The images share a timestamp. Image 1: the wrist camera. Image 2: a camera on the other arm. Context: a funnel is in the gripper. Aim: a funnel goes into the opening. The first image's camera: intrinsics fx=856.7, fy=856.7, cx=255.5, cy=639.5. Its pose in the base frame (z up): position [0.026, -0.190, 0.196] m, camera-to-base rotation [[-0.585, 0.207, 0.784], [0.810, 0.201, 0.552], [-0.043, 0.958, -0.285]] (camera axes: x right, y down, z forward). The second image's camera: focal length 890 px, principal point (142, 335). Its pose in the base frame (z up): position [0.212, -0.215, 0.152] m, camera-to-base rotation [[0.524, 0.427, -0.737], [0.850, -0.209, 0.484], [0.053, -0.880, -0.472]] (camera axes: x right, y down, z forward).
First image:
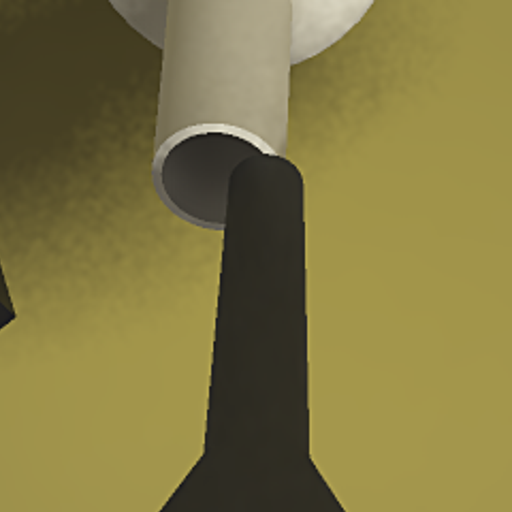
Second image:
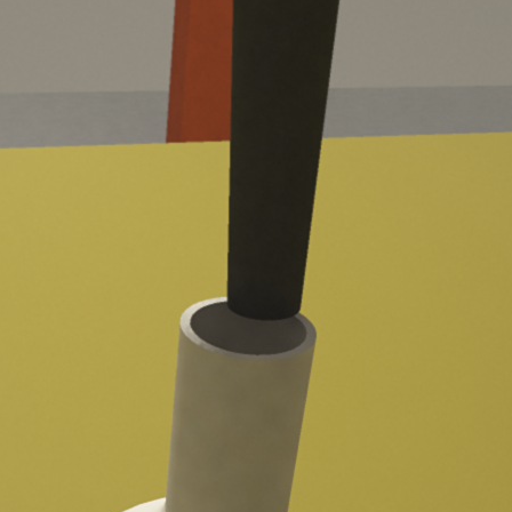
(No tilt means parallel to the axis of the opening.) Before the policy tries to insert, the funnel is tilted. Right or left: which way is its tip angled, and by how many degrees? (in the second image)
Right, 3 degrees
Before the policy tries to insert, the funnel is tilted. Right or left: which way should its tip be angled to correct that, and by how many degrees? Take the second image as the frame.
Left, 3 degrees
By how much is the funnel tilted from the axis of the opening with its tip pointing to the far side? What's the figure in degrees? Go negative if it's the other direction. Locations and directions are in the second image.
-1
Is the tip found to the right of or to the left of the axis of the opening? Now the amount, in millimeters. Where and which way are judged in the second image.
2.0 mm right
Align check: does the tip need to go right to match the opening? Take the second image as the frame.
No
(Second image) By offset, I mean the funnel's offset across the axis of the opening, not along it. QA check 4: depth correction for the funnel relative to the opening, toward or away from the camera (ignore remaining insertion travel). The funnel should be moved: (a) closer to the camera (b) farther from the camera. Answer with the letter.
a
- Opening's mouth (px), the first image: (218, 180)
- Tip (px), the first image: (266, 186)
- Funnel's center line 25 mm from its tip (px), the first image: (261, 316)
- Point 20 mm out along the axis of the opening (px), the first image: (211, 288)
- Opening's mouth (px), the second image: (248, 326)
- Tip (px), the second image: (263, 304)
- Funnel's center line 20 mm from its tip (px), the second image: (272, 182)
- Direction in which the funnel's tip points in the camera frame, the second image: [-0.01, 0.90, 0.44]
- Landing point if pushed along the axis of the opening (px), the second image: (263, 307)
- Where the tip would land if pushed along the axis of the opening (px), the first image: (266, 184)
